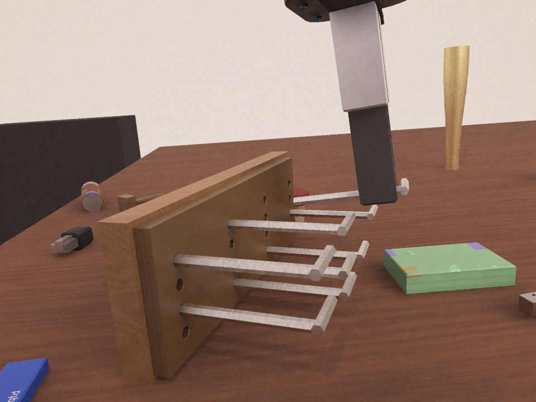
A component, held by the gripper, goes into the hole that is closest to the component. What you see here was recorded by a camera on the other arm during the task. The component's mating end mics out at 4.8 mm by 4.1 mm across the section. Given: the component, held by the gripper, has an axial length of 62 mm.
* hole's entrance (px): (264, 200)

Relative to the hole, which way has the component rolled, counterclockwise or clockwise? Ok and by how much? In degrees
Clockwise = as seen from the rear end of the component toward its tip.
Can't tell exactly from this view: somewhere between 33.0° clockwise and 23.0° counterclockwise. A closer look or another angle would help.
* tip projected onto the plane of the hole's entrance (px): (265, 200)
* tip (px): (293, 201)

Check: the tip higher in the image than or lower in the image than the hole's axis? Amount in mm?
0 mm
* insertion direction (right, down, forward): [-0.94, -0.02, 0.35]

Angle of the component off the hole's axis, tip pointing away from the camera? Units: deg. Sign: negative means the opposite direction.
-1.2

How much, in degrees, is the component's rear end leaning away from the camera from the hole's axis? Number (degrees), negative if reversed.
1.2

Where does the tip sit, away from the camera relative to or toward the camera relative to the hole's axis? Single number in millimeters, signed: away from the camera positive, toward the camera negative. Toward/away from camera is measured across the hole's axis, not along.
1

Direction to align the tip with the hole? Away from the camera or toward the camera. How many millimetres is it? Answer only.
toward, 1 mm

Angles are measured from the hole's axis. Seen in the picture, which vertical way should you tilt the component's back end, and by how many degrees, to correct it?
Down, 7.3°

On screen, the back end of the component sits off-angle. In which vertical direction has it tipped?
Up
